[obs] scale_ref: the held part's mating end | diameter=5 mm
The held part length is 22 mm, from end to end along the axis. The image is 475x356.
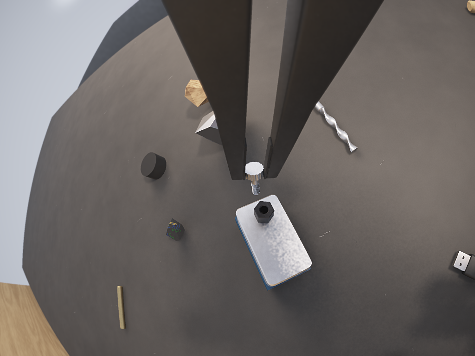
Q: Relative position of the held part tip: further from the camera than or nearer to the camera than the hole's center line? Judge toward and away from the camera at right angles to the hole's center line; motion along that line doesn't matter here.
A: Further
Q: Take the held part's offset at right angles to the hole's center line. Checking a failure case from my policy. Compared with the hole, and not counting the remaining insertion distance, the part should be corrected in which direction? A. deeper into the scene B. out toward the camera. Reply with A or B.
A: B
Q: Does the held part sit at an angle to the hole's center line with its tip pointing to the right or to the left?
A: Right
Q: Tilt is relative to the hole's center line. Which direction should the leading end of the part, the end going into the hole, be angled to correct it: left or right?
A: left
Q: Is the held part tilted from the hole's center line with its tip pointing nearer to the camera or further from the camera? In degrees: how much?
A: Nearer, 15.9 deg
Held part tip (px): (256, 192)
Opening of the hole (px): (264, 209)
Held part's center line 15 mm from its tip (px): (254, 176)
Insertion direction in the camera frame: [0.08, 0.49, 0.87]
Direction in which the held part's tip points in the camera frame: [0.13, 0.71, 0.69]
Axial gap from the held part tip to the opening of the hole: 13 mm
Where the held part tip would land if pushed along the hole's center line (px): (256, 200)
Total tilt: 16.4 deg
